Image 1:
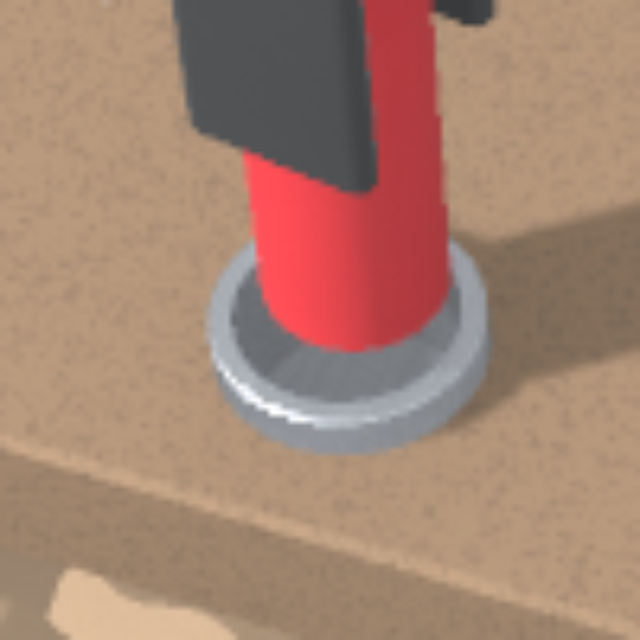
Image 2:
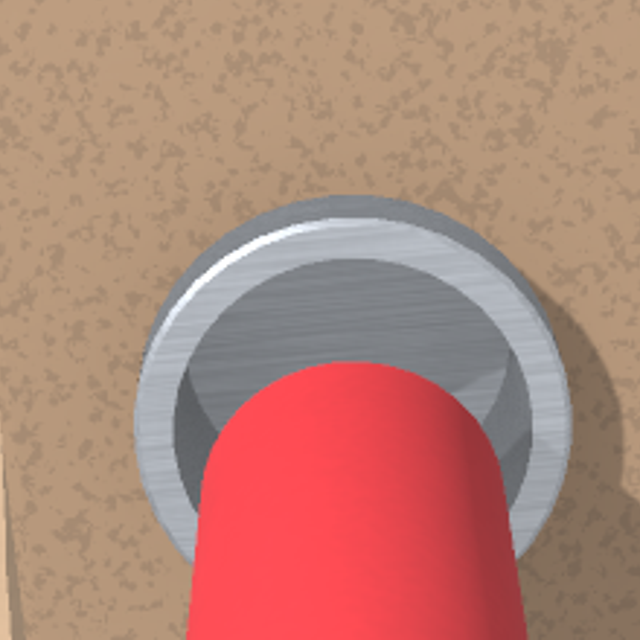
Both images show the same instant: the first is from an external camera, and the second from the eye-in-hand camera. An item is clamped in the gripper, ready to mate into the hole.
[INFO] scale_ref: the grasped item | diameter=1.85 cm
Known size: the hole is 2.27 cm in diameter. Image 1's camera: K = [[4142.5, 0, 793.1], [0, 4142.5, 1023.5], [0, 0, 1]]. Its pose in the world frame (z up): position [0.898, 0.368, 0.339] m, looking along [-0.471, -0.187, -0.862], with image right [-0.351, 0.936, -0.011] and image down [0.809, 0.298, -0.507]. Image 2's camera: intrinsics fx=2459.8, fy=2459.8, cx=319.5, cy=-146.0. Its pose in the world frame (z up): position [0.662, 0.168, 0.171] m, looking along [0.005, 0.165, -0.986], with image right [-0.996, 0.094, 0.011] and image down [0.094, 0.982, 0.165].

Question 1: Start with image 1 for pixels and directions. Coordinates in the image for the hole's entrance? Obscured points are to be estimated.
(346, 312)

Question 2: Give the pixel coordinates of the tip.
(356, 275)

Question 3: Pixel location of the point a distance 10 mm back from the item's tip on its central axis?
(349, 208)

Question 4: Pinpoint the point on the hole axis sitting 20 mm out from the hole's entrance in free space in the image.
(324, 173)

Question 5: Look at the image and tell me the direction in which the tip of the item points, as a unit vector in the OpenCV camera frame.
[-0.03, 0.48, 0.88]

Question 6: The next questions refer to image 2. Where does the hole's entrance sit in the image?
(353, 430)

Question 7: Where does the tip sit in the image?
(352, 503)

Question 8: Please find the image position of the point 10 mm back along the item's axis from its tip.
(355, 586)

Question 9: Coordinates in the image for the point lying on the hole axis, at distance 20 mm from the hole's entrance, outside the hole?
(361, 574)

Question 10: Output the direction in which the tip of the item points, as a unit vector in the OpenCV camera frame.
[0.00, -0.21, 0.98]

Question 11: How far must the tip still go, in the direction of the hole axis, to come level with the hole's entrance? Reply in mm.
6.6 mm

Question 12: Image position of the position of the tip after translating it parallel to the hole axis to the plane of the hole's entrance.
(350, 459)

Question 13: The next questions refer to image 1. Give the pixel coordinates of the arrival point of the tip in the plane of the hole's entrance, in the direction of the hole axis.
(362, 319)

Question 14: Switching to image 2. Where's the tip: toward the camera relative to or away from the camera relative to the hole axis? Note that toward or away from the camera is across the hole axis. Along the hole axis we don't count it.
away

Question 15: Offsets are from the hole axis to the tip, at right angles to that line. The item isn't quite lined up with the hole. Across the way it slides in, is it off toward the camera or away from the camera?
away

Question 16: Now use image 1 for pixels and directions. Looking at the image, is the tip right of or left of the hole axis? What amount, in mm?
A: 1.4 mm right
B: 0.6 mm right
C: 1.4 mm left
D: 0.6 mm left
A

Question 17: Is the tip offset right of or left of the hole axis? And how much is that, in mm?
1.4 mm right
